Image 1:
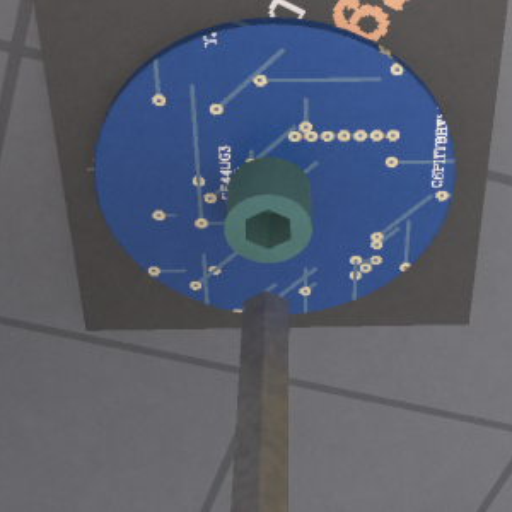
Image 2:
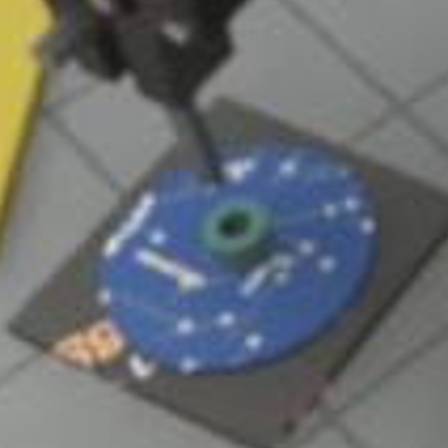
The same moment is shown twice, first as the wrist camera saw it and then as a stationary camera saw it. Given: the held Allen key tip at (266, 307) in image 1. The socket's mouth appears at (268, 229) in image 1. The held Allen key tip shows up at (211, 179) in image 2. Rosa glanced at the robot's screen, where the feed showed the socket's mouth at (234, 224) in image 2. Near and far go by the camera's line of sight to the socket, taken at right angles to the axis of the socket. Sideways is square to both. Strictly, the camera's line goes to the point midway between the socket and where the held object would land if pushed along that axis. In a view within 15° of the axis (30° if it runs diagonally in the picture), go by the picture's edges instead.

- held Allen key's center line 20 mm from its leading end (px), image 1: (261, 451)
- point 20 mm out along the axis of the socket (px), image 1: (264, 343)
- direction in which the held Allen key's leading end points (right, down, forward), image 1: [-0.03, -0.49, 0.87]
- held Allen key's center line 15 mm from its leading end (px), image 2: (190, 128)
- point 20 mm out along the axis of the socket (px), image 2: (207, 159)
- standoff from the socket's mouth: 0.015 m
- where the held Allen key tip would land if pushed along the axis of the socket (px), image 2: (232, 227)
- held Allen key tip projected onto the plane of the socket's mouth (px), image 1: (268, 226)
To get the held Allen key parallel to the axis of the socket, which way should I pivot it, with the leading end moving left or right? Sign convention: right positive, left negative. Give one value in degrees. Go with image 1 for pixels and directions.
0
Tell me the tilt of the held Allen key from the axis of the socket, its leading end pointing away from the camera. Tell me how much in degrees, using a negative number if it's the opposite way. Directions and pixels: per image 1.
0
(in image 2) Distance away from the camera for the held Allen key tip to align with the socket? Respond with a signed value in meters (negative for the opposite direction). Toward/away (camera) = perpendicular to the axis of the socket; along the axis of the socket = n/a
0.000
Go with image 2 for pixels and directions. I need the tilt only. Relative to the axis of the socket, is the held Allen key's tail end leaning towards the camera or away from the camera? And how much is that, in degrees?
0 degrees
